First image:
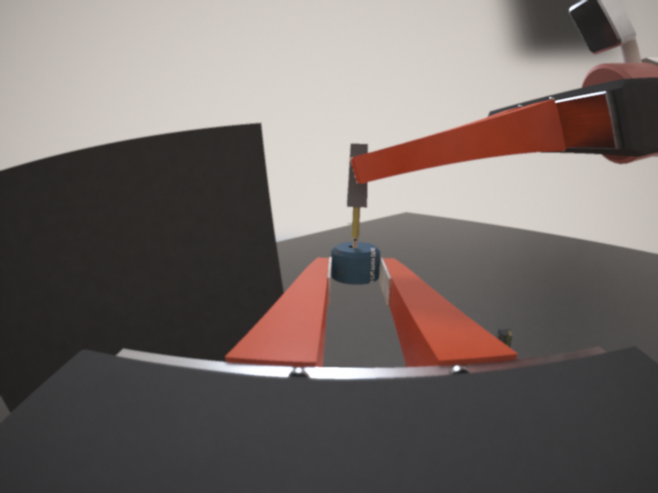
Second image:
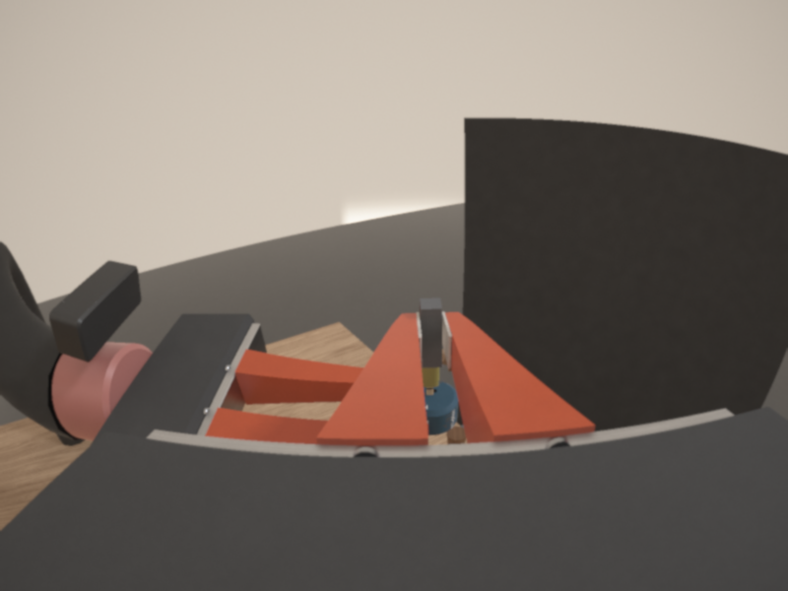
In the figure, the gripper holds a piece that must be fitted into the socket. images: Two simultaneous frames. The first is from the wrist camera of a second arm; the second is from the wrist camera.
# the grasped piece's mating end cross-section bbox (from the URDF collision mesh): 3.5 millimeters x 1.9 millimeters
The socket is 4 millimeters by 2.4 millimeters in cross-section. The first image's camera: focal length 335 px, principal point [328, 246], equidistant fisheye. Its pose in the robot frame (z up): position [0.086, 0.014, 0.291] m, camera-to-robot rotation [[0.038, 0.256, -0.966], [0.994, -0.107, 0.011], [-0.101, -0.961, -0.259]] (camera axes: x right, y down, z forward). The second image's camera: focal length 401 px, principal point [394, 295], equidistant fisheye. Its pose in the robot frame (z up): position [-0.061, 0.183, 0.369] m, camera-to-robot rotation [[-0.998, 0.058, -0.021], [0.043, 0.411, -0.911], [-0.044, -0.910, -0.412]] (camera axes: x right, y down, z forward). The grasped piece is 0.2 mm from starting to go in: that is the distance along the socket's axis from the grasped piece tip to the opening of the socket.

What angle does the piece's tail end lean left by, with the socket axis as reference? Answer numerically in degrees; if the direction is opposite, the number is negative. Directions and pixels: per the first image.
-1

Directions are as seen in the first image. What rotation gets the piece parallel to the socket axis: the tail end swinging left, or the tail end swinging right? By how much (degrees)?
Left, 1°

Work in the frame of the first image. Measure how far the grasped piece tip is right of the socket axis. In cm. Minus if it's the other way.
0.20

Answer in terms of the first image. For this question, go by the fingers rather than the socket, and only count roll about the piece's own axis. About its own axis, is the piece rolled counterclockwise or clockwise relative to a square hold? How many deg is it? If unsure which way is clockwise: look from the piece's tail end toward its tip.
Hard to tell from this view: probably between 31° clockwise and 4° counterclockwise. I'd look again from closer, or from another side.

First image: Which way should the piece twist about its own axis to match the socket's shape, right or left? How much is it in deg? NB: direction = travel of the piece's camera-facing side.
Hard to tell from this view: somewhere between 13° left and 22° right. A closer look or another angle would help.

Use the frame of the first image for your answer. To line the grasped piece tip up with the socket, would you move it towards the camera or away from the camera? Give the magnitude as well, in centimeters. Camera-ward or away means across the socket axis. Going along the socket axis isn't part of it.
Away, 0.16 cm

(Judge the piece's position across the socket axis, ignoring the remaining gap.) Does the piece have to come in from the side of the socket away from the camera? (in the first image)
No

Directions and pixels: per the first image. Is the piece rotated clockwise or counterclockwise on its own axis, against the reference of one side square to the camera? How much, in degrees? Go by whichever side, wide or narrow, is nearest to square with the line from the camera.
Hard to tell from this view: probably between 51° clockwise and 17° counterclockwise. I'd look again from closer, or from another side.
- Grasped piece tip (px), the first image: [354, 247]
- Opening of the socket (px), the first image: [351, 246]
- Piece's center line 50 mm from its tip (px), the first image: [358, 149]
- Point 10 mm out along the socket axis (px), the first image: [351, 227]
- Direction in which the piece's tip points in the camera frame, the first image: [-0.03, 0.96, 0.26]
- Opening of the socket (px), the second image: [432, 390]
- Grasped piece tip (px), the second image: [429, 393]
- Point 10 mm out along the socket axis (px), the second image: [433, 376]
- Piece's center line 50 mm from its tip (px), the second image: [430, 308]
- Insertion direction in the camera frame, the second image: [0.05, 0.86, 0.50]
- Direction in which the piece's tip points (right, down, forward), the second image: [0.05, 0.85, 0.52]
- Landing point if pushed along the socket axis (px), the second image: [429, 393]
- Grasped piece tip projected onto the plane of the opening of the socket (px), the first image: [354, 247]

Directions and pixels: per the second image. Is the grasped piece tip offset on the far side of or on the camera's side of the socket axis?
Camera's side
